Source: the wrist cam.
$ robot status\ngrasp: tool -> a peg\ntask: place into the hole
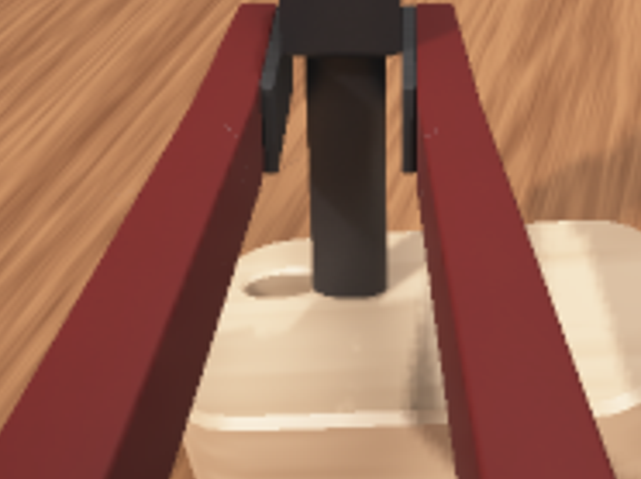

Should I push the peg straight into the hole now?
Not yet. Tilt the peg's tail end 10° to the left and 3° away from the viewer, pivoting on its bottom. Turn it 8° clockwise, as seen from its tail end. Move the peg 8 mm to the left and 7 mm away from the viewer. Then push it straight in.
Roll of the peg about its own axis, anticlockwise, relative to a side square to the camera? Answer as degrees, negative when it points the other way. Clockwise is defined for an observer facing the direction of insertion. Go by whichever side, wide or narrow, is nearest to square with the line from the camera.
-3
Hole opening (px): (283, 282)
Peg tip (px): (350, 290)
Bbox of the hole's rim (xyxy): [244, 270, 322, 295]
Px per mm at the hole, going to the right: 7.5
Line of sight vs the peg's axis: 51°
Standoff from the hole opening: 1 mm
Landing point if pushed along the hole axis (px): (351, 296)
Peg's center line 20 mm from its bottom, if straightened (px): (318, 161)
